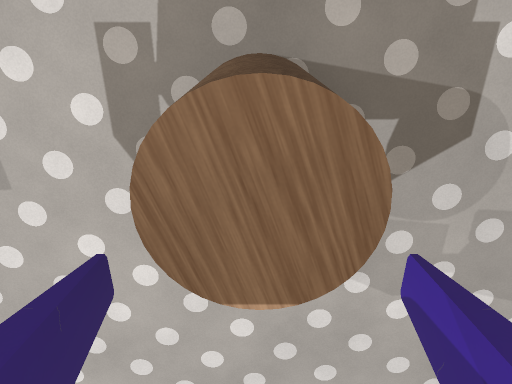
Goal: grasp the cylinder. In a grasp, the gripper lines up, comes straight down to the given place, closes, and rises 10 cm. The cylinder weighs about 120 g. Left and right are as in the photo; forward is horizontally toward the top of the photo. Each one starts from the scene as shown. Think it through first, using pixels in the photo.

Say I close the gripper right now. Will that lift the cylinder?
Open fingertips: [110, 273] and [403, 274]
Their height above the table: 53 mm
Way in: clear.
The fingers overlap it by 25 mm from their tips.
They meet a corner or a slope.
That's too steep for friction to hold.
Answer: No

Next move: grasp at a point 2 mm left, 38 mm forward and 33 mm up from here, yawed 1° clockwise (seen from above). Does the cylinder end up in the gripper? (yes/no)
Open fingertips: [4, 219] and [484, 224]
Their height above the table: 85 mm
Way in: clear.
Between the pads: nothing. They close 7 mm short of it.
Answer: no

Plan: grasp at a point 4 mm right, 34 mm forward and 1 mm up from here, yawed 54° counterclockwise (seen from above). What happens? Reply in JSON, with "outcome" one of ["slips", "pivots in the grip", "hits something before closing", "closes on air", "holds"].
Open fingertips: [186, 288] and [392, 29]
Their height above the table: 53 mm
Way in: clear.
The fingers overlap it by 25 mm from their tips.
Width at the pads: 57 mm
Once gripped, the pads press on it head-on.
Weight: about 120 g
Center of mass: [259, 154], 5 mm horizontally from the middle of where it's gripped
The pads can hold that.
Answer: {"outcome": "holds"}
